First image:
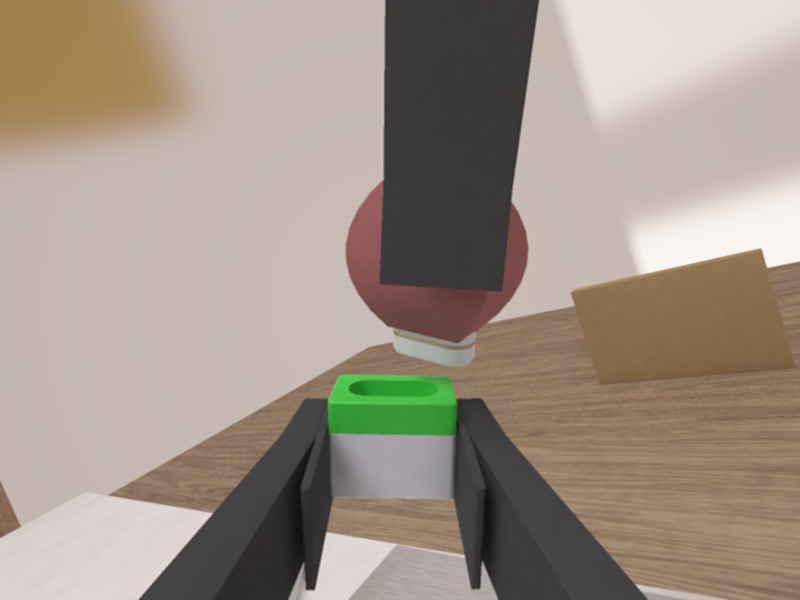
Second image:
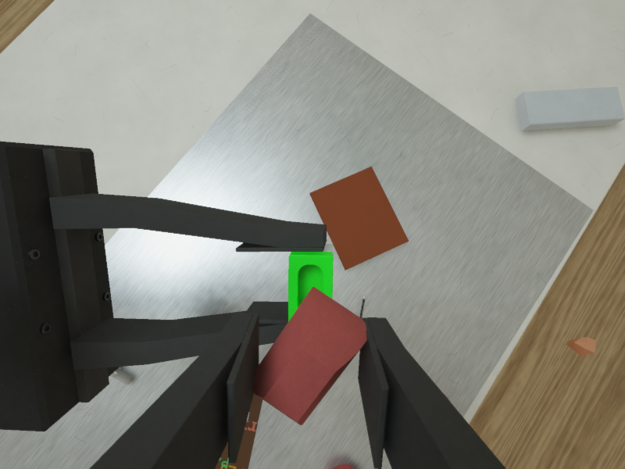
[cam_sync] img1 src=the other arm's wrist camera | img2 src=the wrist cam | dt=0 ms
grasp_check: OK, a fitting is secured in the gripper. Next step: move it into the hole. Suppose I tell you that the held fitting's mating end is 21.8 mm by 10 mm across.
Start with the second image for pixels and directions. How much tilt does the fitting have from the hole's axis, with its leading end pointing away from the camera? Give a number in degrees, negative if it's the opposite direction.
-1
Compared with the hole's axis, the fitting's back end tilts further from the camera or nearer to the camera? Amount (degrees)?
Further, 1°
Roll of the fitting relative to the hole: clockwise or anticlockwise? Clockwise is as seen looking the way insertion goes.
Clockwise
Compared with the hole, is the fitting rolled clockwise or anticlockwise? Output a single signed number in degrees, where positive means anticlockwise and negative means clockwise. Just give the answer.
-32
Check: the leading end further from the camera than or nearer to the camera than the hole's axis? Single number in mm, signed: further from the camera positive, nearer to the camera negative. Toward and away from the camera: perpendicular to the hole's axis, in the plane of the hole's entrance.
9.3
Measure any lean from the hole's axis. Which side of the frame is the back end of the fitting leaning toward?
Left
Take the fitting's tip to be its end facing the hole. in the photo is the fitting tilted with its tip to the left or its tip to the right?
right
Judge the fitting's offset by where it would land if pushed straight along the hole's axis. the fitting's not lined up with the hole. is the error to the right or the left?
to the right
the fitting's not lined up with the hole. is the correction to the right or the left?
to the left
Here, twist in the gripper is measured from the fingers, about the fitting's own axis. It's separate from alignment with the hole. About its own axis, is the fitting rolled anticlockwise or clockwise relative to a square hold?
Clockwise
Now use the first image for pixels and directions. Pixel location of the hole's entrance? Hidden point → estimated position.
[393, 388]
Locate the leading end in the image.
[432, 353]
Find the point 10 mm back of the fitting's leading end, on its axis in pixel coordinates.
[433, 316]
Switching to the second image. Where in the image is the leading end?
[319, 320]
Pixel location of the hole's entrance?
[310, 290]
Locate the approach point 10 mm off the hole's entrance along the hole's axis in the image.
[308, 299]
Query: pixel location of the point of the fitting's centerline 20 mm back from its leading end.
[311, 344]
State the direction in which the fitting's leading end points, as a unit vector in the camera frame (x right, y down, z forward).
[0.15, -0.18, 0.97]
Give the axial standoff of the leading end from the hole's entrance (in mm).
7.8 mm
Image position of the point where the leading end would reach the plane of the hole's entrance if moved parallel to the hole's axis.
[320, 313]
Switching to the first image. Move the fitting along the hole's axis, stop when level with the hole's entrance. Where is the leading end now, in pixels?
[432, 382]
